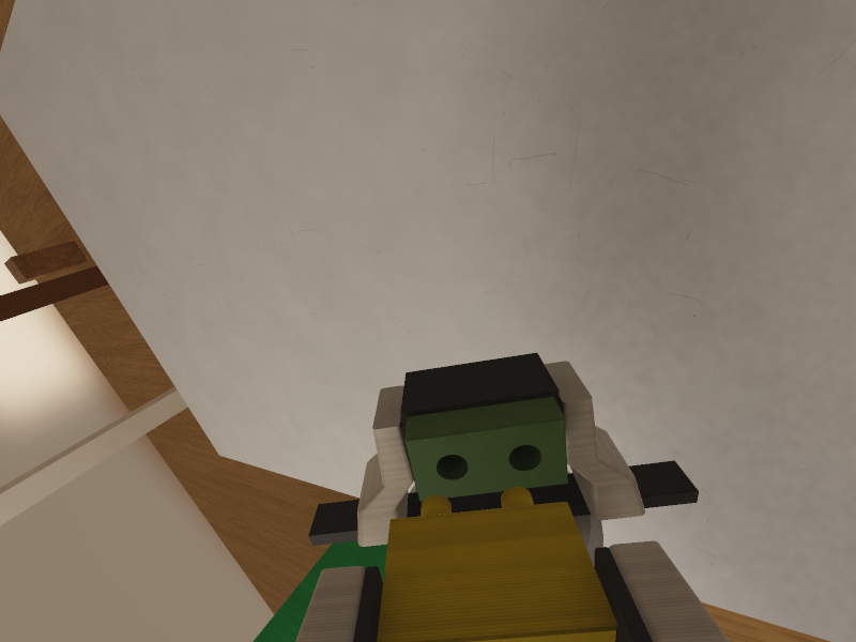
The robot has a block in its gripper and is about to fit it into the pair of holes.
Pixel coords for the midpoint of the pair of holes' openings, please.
[488, 462]

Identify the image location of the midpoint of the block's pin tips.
[475, 500]

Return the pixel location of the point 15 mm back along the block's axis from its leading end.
[484, 564]

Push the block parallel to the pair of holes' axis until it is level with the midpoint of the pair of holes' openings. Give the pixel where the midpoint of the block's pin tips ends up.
[471, 470]

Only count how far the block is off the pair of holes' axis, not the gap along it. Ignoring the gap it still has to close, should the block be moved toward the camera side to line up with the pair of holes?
Yes

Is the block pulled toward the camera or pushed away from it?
pushed

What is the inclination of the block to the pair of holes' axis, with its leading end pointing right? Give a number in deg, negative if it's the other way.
0

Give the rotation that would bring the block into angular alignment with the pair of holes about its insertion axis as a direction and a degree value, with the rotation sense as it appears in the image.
anticlockwise 2 deg
